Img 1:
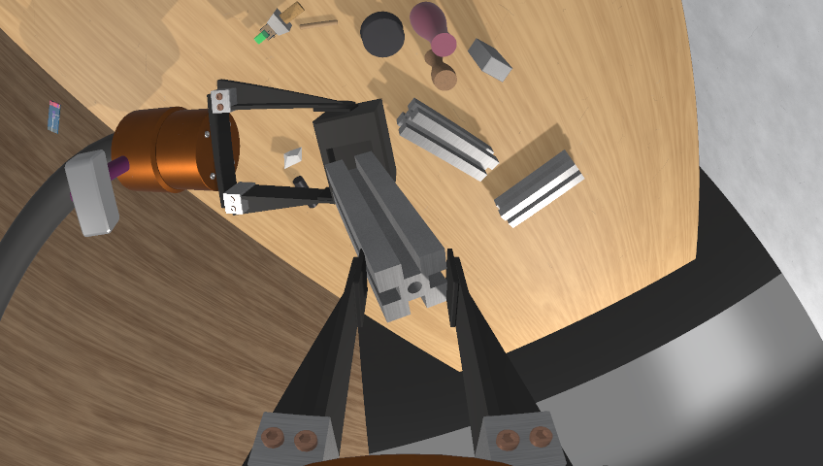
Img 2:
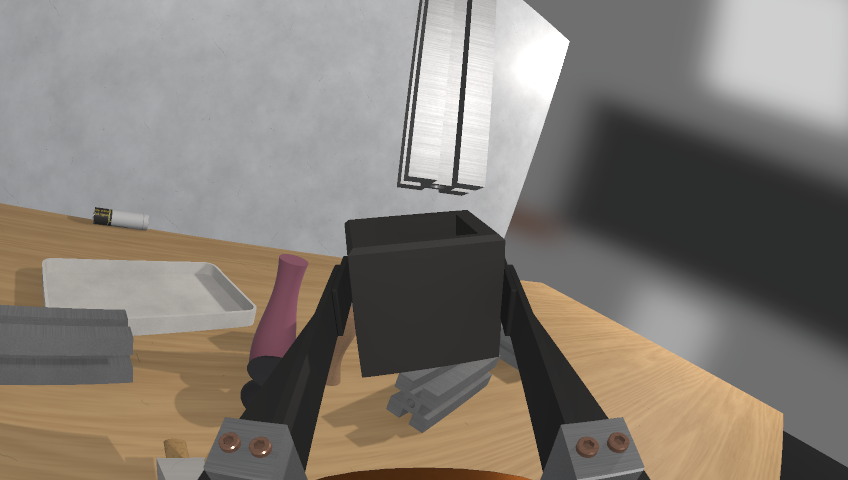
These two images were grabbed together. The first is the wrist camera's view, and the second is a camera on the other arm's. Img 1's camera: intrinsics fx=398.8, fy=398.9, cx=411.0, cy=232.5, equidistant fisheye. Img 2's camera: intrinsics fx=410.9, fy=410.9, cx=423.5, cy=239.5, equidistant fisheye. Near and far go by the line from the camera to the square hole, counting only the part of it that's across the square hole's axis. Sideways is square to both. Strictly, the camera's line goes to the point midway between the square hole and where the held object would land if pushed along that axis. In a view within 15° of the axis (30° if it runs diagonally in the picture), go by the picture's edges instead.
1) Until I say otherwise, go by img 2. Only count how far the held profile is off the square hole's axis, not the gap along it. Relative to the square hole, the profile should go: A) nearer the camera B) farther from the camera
A
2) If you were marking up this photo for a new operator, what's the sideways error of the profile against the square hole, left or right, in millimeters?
Right, 3 mm
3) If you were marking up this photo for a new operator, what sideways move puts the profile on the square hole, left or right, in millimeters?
Left, 3 mm
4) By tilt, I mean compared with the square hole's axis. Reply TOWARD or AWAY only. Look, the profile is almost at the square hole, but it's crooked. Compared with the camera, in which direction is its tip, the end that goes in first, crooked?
TOWARD
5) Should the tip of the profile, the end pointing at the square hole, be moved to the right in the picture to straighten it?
Yes
